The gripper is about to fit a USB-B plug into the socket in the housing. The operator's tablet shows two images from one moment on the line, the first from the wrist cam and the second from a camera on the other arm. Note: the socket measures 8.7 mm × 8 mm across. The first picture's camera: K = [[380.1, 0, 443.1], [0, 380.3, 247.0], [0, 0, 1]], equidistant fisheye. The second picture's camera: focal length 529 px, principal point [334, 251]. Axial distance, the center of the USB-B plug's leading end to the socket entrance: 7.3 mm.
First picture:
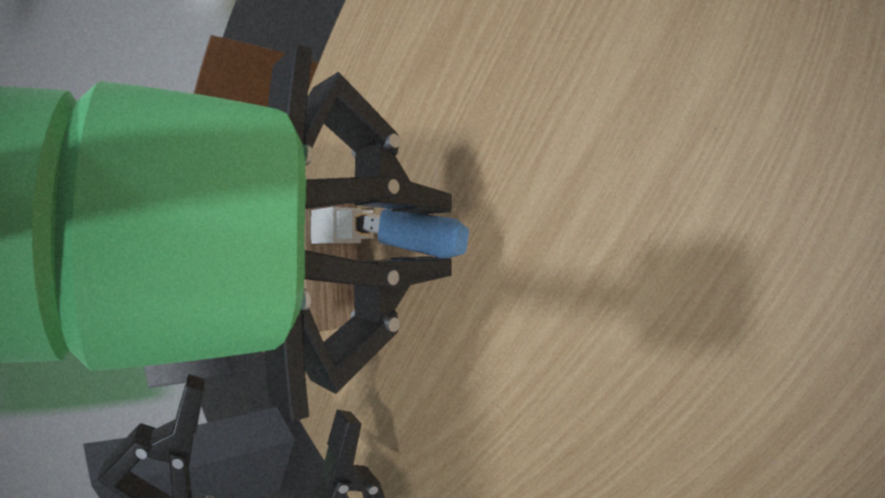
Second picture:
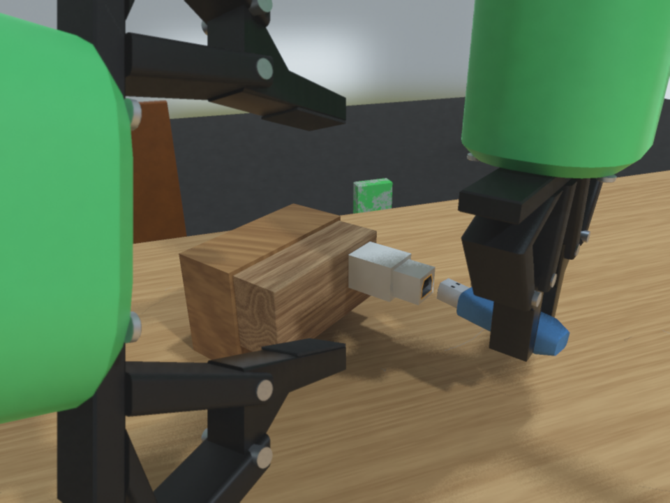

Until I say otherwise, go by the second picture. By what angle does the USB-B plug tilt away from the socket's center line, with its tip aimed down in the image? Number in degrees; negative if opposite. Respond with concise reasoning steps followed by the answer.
Tip at [443, 287]
50 mm back along its center line: [557, 341]
If it were straight, that would be at [567, 326]
The difference has a component of 16.8 px down in the image
At about 2.76 px/mm, that's 16.8 / 2.76 = 6.1 mm
Its rear end leans asin(6.1 / 50) = 7° that way, so its tip points up in the image
Answer: -7
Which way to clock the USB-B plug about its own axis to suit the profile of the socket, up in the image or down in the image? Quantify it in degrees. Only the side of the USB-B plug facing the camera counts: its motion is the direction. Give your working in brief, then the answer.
Across its tip, its midline runs from [441, 295] to [444, 280]
Matched to the socket, that would run from [442, 295] to [443, 280]
So it's rolled about 1° up in the image
Answer: down, 1°
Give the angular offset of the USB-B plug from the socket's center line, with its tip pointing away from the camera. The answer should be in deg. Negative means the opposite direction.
7
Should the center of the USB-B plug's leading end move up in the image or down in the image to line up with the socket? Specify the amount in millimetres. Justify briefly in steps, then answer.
Tip at [443, 287], socket at [427, 286]
Gap along the axis ≈ 7.3 mm
Pushed straight in, it lands at [427, 282]
Its miss has a component of 3.2 px up in the image
Scale that way ≈ 2.35 px/mm
Offset = 3.2 / 2.35 = 1.4 mm
Answer: down, 1.4 mm
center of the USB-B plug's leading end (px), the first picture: [369, 222]
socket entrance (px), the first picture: [363, 224]
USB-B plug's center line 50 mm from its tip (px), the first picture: [458, 240]
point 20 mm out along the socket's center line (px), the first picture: [390, 221]
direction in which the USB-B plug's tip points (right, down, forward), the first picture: [-0.77, -0.17, 0.62]
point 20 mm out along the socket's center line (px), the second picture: [471, 300]
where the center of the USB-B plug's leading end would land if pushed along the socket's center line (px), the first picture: [360, 223]
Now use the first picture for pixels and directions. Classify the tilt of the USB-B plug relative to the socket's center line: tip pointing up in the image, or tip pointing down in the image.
up
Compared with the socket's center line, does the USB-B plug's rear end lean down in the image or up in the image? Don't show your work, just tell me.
down
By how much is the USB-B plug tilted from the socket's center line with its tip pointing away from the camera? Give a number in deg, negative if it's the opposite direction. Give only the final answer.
-1
